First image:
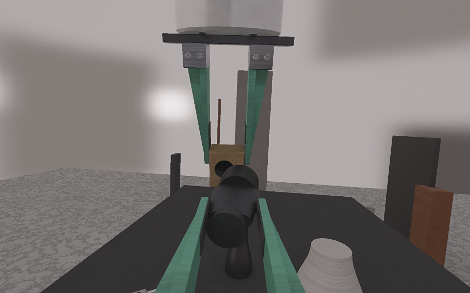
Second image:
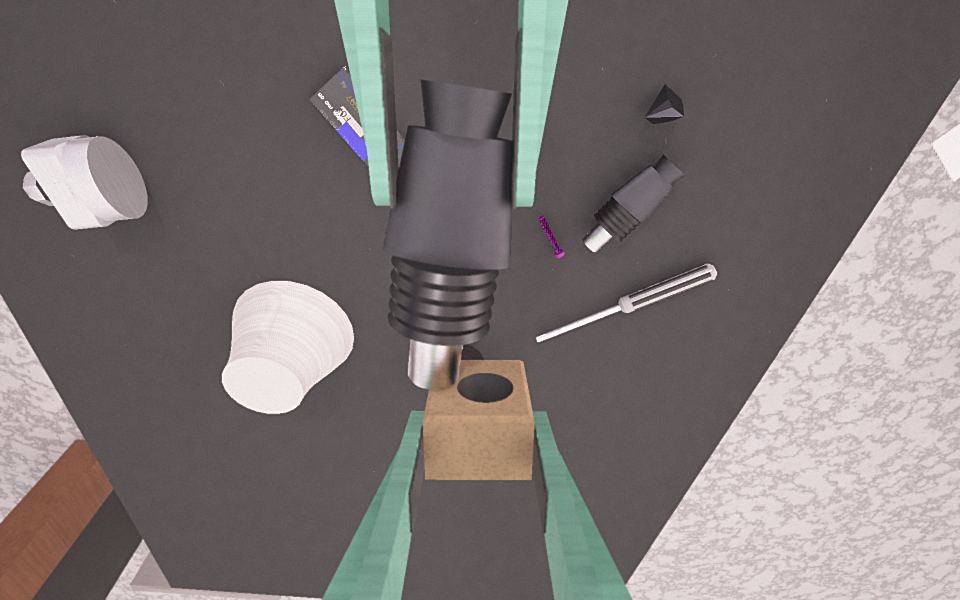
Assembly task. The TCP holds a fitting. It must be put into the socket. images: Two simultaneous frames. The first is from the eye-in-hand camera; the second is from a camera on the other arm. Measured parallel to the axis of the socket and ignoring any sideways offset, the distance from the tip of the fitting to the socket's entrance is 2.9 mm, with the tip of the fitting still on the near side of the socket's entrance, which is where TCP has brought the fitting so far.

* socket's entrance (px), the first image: [224, 169]
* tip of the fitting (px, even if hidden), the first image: [242, 173]
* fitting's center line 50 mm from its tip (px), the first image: [234, 201]
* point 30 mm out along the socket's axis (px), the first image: [222, 186]
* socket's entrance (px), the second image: [485, 386]
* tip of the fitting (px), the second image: [432, 375]
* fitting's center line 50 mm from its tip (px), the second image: [451, 215]
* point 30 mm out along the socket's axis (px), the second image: [486, 294]
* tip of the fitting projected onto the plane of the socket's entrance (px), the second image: [433, 383]
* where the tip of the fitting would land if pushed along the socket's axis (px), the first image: [242, 171]
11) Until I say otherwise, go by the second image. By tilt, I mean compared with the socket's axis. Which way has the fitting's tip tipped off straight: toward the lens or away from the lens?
Away from the lens, by 4°.
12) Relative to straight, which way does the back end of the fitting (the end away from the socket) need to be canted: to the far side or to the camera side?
Far side
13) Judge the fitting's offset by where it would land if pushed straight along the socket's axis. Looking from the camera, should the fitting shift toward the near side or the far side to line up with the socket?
Near side
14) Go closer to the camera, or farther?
Closer.
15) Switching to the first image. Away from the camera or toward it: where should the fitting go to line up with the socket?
Toward it
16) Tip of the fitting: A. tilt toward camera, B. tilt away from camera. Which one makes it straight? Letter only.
A
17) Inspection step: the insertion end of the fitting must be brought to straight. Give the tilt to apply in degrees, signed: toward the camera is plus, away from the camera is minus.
4°
